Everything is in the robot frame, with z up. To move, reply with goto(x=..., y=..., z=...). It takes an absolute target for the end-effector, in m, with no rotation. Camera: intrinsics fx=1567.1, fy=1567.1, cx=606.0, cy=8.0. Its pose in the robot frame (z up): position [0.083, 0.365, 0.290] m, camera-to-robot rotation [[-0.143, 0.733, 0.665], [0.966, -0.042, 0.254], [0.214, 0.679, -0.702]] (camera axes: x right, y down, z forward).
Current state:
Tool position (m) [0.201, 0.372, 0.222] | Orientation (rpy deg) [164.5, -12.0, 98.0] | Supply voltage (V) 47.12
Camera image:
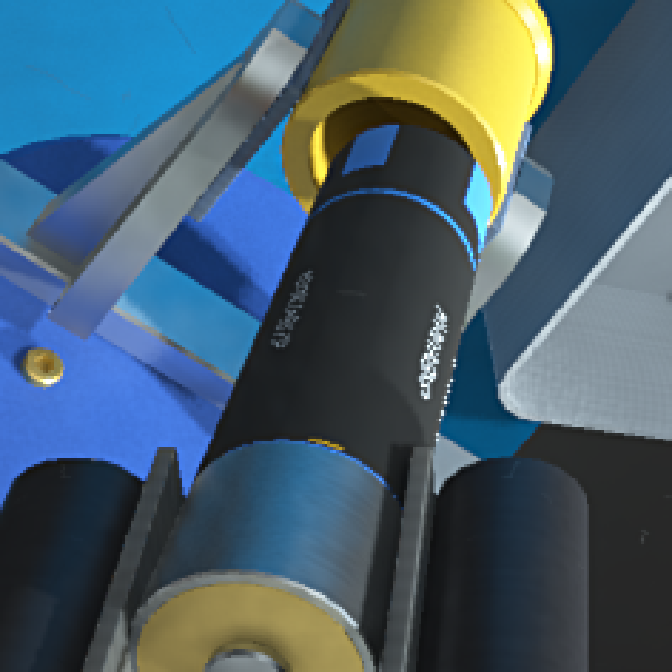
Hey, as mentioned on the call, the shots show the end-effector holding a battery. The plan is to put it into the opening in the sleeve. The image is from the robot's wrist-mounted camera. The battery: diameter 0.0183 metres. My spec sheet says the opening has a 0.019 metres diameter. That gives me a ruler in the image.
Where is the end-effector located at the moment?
[0.201, 0.372, 0.222]

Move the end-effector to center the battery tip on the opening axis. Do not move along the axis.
goto(x=0.200, y=0.370, z=0.221)

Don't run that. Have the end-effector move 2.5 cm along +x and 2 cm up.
goto(x=0.226, y=0.372, z=0.242)

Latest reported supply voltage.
47.12 V
